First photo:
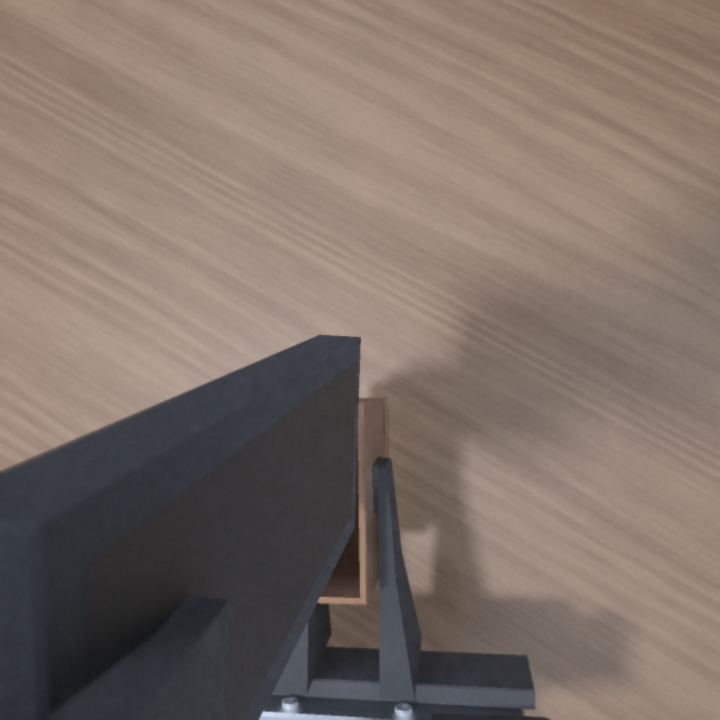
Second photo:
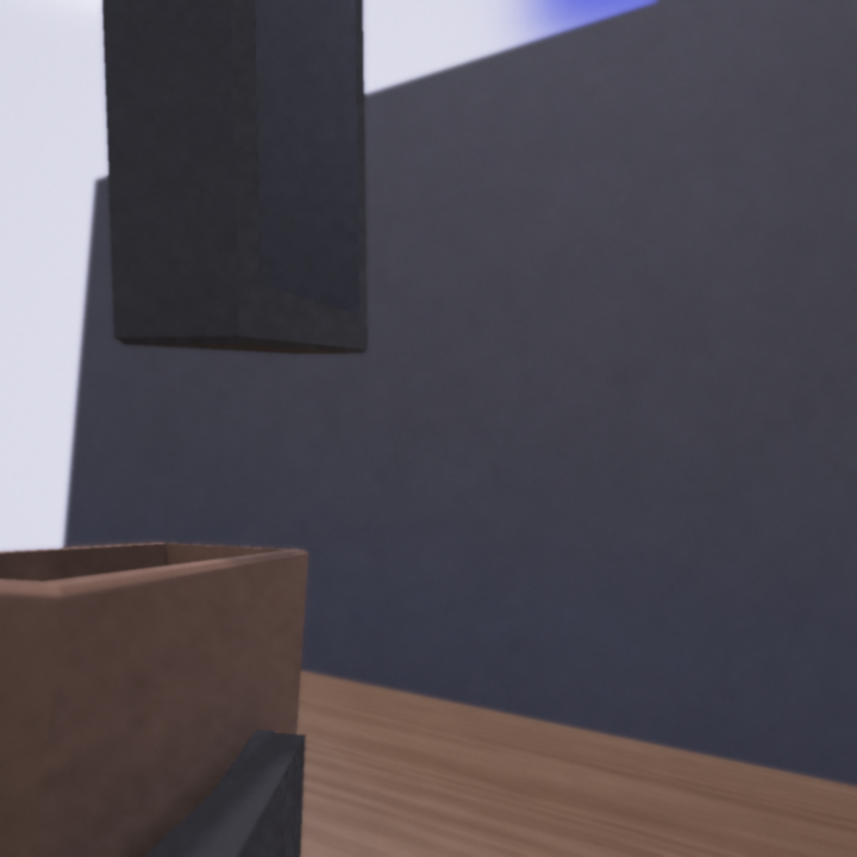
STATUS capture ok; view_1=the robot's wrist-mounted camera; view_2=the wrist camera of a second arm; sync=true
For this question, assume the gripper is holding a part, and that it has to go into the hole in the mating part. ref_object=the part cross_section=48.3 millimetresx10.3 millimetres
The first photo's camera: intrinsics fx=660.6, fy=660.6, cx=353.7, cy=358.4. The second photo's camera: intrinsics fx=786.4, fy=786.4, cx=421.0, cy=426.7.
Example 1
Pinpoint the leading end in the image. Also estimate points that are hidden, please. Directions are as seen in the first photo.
[337, 432]

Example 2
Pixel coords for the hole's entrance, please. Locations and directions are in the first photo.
[334, 502]

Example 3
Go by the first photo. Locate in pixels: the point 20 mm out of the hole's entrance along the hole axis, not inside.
[319, 514]

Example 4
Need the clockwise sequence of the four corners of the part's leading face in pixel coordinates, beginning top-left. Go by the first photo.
[322, 336], [359, 338], [352, 524], [317, 520]

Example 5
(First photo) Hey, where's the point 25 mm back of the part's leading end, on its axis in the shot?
[312, 461]

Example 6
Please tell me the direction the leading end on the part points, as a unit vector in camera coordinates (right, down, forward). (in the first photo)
[0.19, -0.14, 0.97]

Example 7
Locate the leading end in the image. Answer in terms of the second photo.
[275, 350]

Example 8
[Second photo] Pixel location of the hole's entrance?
[130, 554]

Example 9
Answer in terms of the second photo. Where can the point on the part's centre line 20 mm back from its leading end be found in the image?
[271, 160]

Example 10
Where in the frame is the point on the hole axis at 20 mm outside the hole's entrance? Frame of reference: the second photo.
[152, 308]

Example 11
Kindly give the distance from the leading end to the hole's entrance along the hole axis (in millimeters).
21 mm

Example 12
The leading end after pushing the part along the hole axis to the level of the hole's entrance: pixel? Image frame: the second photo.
[261, 550]

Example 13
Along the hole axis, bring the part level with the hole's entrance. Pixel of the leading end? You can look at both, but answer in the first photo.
[351, 428]

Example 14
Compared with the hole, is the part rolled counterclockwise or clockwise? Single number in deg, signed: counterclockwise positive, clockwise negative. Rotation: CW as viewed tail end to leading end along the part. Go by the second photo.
-5

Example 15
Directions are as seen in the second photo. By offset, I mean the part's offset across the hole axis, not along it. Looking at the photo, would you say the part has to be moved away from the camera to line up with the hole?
No

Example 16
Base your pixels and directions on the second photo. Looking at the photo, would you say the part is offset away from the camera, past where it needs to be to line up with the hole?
Yes

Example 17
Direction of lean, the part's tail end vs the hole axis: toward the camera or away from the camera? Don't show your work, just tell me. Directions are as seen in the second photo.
Toward

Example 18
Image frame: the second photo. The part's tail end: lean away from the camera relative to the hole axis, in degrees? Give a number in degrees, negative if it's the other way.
-10

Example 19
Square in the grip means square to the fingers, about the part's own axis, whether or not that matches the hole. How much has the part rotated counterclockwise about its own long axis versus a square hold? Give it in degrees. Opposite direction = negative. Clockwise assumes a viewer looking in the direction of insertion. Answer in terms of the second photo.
1

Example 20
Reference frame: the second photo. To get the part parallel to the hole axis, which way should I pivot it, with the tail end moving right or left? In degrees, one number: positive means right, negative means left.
6

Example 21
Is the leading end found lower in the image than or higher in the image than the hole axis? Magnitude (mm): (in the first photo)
Higher, 21 mm

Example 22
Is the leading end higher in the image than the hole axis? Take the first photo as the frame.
Yes
